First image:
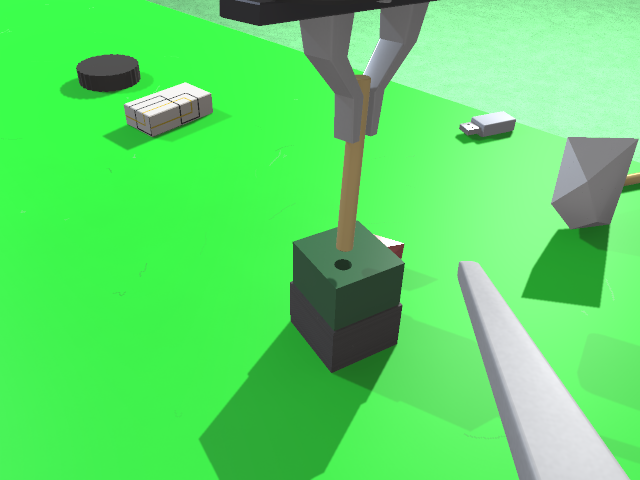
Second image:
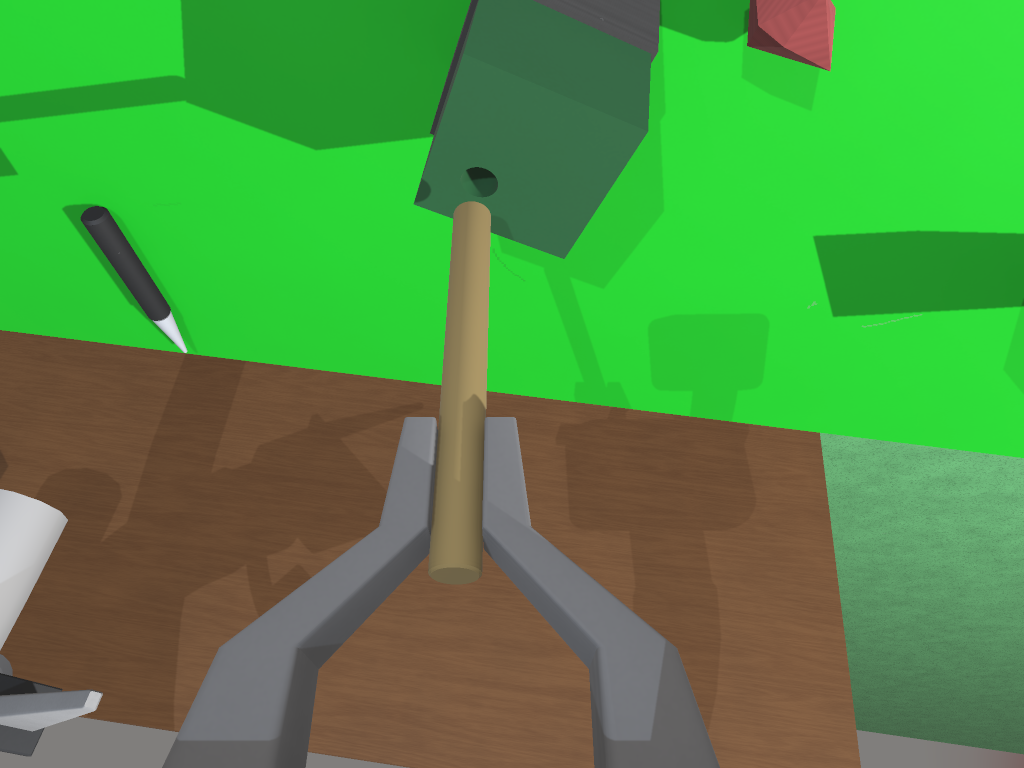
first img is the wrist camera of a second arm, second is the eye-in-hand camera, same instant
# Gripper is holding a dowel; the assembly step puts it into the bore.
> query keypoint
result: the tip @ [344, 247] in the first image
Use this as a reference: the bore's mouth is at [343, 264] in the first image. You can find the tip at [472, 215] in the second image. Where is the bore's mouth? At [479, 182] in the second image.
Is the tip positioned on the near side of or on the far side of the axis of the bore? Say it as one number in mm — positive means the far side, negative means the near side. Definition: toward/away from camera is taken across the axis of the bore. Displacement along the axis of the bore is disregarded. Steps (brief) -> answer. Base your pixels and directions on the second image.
The second image: tip at [472, 215], bore at [479, 182]
The first image: tip at [344, 247], bore at [343, 264]
Let g be the gap along the axis, d the offset away from the second image's camera, and s the offset to the right in the second image
s ≈ 0.1 mm
In the second image it looks 6.3 mm out along the axis: 0.67 g + 0.74 d = 6.3
In the first image it looks 7.1 mm out along the axis: 0.78 g - 0.46 d + 0.42 s = 7.1
Solving: g = 9.2 mm, d = 0.2 mm
=> +0.2

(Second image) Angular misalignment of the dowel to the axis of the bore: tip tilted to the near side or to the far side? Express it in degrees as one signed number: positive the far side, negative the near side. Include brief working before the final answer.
If it were straight, the dowel would be seen about 45° from end-on
It's seen about 41° from end-on
Its tail end leans 45 - 41 = 4° to the near side, so its tip points to the far side
=> +4

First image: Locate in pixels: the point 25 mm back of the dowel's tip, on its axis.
[349, 194]

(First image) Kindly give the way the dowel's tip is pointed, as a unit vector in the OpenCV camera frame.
[-0.07, 0.87, 0.48]

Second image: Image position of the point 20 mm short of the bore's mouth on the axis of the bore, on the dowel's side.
[462, 254]

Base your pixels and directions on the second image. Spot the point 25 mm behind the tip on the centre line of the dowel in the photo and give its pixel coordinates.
[467, 310]

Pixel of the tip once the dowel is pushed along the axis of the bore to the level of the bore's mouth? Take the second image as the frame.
[479, 183]

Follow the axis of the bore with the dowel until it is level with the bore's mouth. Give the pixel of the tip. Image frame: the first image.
[343, 264]
